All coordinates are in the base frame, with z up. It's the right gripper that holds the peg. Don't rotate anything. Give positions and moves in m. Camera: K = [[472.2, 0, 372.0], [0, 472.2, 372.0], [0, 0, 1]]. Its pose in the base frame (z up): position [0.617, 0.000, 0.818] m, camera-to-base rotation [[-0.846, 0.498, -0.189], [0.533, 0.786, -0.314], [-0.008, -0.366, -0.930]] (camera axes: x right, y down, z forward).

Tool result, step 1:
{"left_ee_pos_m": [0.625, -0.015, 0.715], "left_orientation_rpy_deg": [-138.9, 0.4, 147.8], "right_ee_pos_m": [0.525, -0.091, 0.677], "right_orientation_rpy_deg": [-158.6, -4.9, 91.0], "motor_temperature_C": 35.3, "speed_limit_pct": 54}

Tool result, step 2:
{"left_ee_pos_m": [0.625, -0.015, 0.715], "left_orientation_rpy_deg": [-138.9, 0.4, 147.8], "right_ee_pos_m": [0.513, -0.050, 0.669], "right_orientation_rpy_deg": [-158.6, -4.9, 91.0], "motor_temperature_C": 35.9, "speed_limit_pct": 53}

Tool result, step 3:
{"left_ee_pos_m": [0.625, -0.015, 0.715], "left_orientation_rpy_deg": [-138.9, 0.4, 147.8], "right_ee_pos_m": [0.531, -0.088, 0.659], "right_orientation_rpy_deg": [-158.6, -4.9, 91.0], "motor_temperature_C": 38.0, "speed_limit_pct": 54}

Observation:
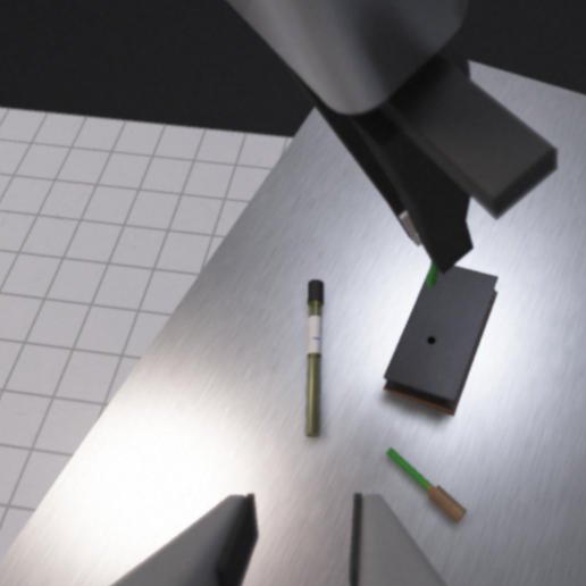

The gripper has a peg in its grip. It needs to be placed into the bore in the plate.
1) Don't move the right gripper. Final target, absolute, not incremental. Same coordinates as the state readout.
[0.531, -0.088, 0.659]
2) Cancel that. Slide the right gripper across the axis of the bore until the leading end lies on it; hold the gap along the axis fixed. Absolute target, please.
[0.531, -0.087, 0.659]
